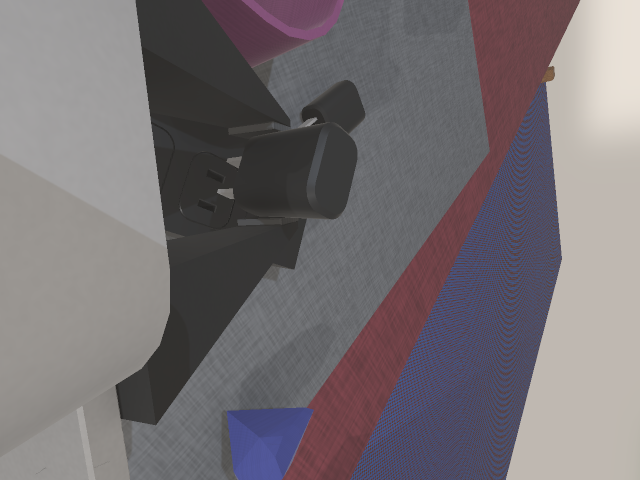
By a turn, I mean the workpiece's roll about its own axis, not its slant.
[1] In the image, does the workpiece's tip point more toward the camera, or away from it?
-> Away
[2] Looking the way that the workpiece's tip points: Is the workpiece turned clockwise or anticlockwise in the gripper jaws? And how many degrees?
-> Clockwise, 25°
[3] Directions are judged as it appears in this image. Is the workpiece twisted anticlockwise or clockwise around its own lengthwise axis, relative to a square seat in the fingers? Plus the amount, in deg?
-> Clockwise, 25°
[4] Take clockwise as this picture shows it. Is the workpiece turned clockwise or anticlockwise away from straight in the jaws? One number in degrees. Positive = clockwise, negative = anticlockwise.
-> +25
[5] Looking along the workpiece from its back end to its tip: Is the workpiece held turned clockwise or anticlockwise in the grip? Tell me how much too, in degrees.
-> Clockwise, 25°
